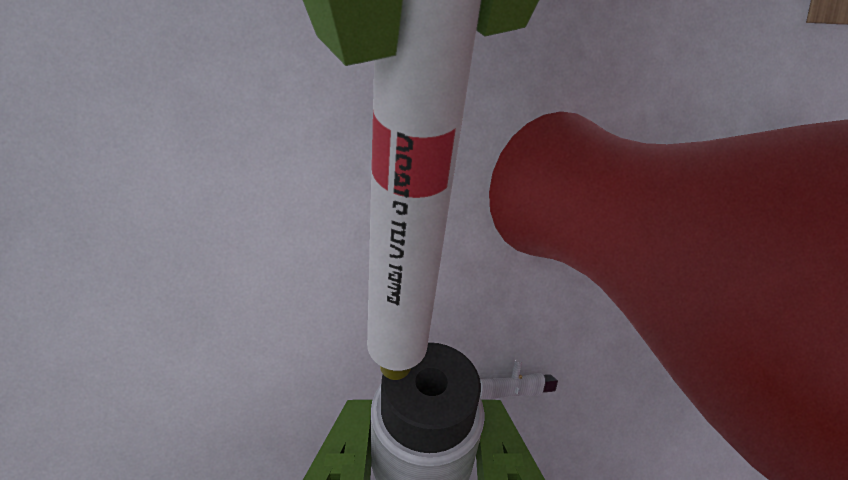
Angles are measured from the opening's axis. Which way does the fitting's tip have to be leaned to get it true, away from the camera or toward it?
Toward
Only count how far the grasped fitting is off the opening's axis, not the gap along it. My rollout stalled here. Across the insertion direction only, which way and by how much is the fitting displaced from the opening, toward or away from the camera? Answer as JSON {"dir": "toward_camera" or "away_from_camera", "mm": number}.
{"dir": "away_from_camera", "mm": 1.4}
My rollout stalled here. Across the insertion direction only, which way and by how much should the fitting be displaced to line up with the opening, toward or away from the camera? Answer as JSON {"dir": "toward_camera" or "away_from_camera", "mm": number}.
{"dir": "toward_camera", "mm": 1.4}
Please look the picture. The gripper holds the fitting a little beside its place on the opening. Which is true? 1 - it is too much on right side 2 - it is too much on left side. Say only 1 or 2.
2
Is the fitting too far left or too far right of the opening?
left
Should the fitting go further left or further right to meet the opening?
right
